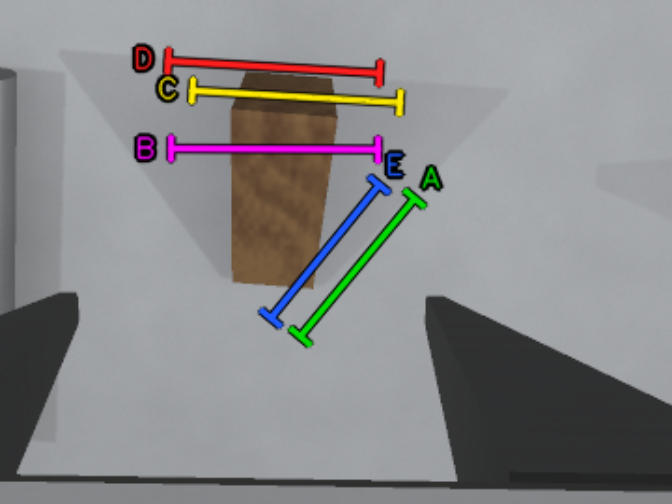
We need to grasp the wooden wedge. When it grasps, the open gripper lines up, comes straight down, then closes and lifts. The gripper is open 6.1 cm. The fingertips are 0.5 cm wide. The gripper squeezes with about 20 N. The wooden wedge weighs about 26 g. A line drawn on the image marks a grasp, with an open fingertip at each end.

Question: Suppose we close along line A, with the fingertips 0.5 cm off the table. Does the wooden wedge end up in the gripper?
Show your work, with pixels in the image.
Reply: Open fingertips: (300, 336) and (414, 198)
Way in: clear.
Between the pads: nothing. They close 0.6 cm to the side of it.
Answer: No
